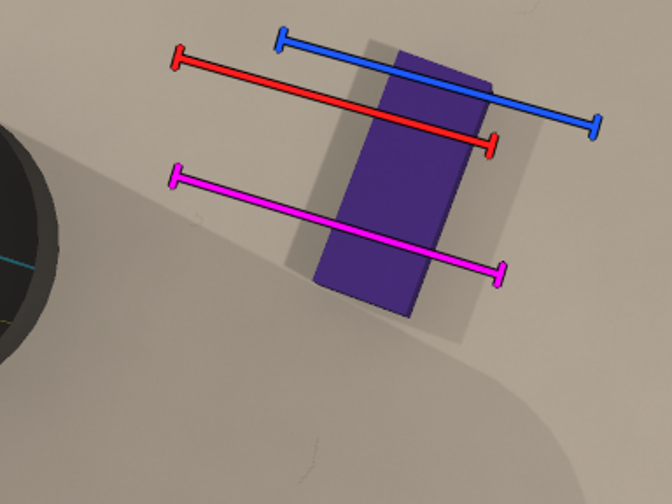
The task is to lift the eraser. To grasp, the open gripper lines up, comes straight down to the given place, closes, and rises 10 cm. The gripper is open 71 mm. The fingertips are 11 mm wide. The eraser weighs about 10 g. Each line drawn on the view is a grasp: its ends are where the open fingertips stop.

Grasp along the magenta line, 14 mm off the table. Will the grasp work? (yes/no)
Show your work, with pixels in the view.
Open fingertips: (175, 176) and (500, 274)
Way in: clear.
Between the pads: nothing. They close 3 mm short of it.
Answer: no
